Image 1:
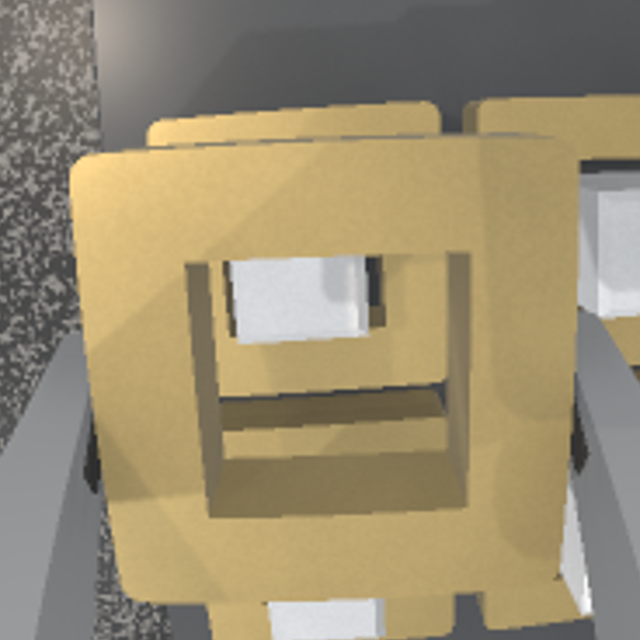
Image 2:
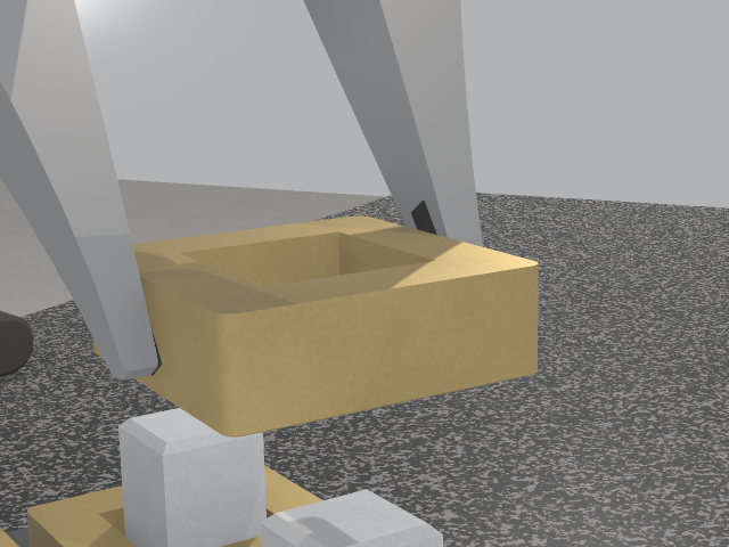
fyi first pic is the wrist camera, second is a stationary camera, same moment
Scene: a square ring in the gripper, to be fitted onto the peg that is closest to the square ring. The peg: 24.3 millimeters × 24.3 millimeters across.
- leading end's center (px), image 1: (331, 348)
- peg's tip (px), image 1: (298, 277)
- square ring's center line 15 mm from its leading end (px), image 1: (332, 382)
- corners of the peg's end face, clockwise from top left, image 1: (236, 225), (351, 217), (358, 328), (247, 336)
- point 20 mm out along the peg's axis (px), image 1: (294, 303)
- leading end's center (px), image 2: (307, 361)
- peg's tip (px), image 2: (350, 518)
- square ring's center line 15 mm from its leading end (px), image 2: (304, 279)
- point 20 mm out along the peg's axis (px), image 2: (347, 413)
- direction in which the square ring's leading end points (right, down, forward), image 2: [0.02, 0.98, 0.22]
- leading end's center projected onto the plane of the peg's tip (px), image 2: (312, 516)
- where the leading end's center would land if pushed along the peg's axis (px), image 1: (329, 301)
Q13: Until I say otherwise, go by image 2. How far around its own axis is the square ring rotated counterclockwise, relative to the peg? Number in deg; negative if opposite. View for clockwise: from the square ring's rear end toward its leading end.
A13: -2
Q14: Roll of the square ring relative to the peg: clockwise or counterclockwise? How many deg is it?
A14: clockwise, 2°
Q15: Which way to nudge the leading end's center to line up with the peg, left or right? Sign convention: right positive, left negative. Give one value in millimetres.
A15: 6.9
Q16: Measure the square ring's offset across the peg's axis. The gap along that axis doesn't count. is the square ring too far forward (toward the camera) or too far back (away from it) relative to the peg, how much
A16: too far back, 1.4 mm
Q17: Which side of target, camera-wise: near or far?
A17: Far.
